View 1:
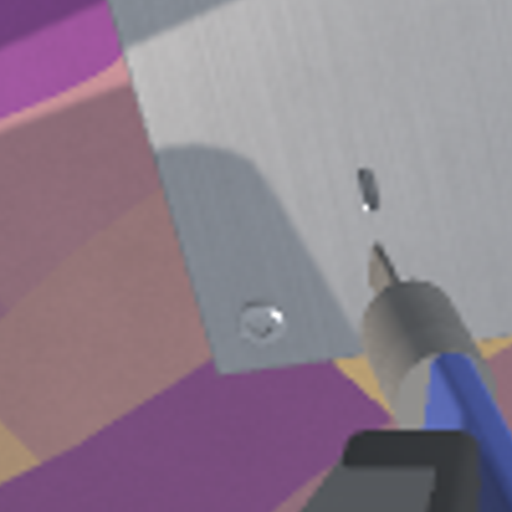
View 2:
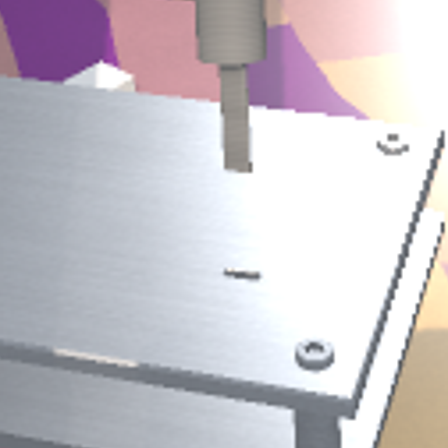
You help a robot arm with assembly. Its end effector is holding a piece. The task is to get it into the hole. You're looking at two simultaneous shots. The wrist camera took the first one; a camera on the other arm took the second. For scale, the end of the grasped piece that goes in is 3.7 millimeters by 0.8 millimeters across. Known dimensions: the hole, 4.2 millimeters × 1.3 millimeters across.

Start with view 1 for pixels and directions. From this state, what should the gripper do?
Swing the piece's rear end 15 degrees to the left and 12 degrees away from the viewer, pivoting on its tip. Turn it 19 degrees anticlockwise, as seen from its rear end. Move the piece 1.6 mm to the left and 1.1 mm away from the viewer. Then push it straight in.
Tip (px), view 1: (374, 262)
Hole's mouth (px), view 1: (368, 190)
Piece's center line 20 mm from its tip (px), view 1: (428, 367)
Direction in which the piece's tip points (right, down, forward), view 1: [-0.29, -0.32, 0.90]
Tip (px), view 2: (238, 171)
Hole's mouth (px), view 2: (242, 274)
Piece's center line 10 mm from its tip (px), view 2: (233, 83)
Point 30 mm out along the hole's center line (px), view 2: (230, 47)
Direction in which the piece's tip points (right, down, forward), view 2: [0.05, 1.00, 0.05]
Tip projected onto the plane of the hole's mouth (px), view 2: (242, 264)
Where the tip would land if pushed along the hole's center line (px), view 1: (388, 182)
